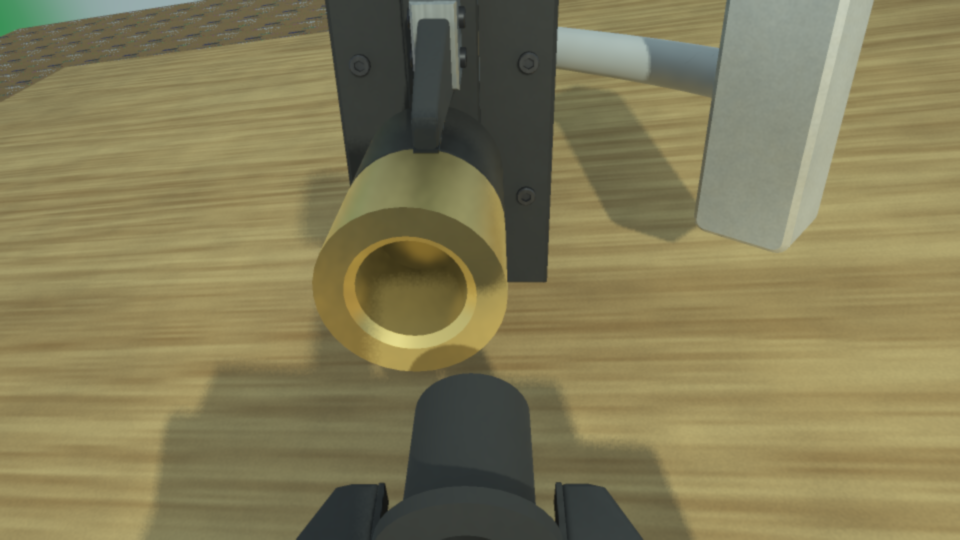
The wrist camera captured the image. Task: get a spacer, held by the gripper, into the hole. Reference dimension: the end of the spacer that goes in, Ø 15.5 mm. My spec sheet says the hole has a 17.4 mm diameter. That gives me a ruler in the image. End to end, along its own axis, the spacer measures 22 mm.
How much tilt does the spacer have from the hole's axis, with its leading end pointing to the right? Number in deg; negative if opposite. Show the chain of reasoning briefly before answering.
Leading end at (472, 416)
10 mm back along its center line: (470, 476)
If it were straight, that would be at (470, 474)
The difference has a component of 0.4 px to the right
At about 8.17 px/mm, that's 0.4 / 8.17 = 0.0 mm
Its tail end leans asin(0.0 / 10) = 0° that way
Final answer: 0

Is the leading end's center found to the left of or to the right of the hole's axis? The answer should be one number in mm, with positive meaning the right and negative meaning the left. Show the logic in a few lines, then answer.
Leading end at (472, 416), hole at (410, 295)
Gap along the axis ≈ 17.8 mm
Pushed straight in, it lands at (475, 337)
Its miss has a component of 69.3 px to the right
Scale that way ≈ 6.43 px/mm
Offset = 69.3 / 6.43 = 10.8 mm
Final answer: 10.8

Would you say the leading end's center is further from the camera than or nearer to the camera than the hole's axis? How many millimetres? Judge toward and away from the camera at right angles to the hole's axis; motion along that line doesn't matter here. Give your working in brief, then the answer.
Leading end at (472, 416), hole at (410, 295)
Gap along the axis ≈ 17.8 mm
Pushed straight in, it lands at (475, 337)
Its miss has a component of 34.5 px further from the camera
Scale that way ≈ 5.27 px/mm
Offset = 34.5 / 5.27 = 6.5 mm
Final answer: 6.5 mm further

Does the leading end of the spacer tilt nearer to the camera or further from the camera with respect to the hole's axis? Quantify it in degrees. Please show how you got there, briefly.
Leading end at (472, 416)
10 mm back along its center line: (470, 476)
If it were straight, that would be at (470, 474)
The difference has a component of 2.4 px further from the camera
At about 5.73 px/mm, that's 2.4 / 5.73 = 0.4 mm
Its tail end leans asin(0.4 / 10) = 2° that way, so its leading end points nearer to the camera
Final answer: 2 degrees nearer

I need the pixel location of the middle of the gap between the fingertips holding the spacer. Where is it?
(470, 491)

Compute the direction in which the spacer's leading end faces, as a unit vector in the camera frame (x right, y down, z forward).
[0.01, -0.55, 0.84]

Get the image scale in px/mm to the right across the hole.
6.6

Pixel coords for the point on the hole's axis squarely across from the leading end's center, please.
(395, 370)
